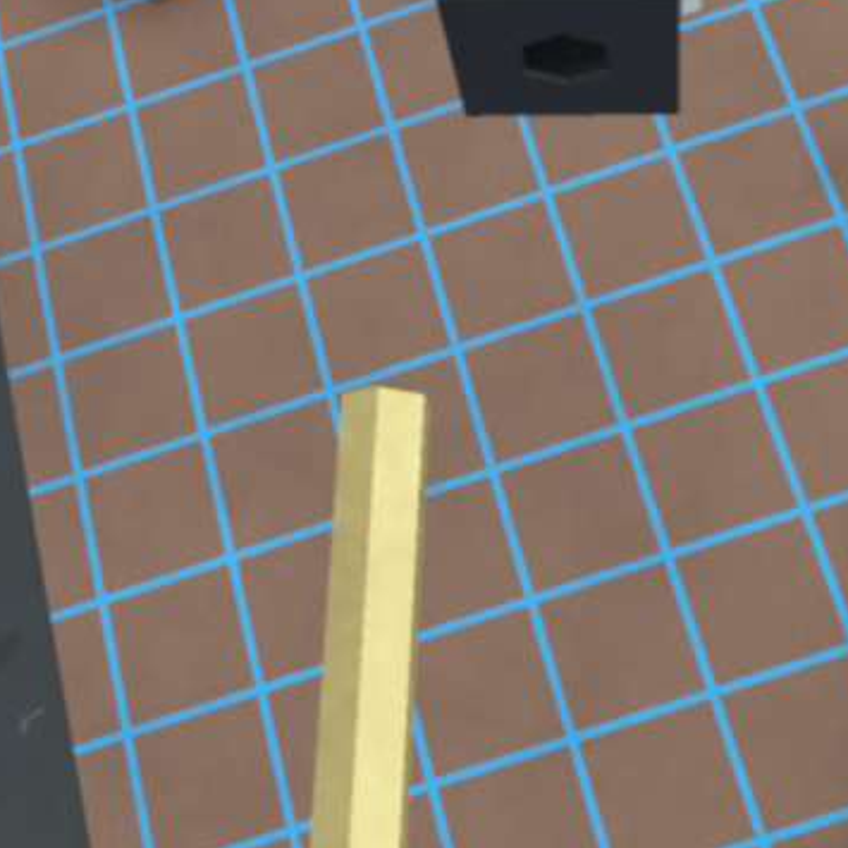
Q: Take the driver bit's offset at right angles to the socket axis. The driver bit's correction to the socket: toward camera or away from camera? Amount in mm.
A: Toward camera, 0.8 mm.

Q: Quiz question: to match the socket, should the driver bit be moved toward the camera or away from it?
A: Toward it

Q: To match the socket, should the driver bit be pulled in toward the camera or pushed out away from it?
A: Pulled in

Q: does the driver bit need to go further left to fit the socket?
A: no

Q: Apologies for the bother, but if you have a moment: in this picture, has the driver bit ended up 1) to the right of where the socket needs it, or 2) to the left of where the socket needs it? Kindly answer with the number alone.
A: 2

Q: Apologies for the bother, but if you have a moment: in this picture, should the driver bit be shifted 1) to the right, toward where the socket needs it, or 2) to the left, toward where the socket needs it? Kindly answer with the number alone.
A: 1
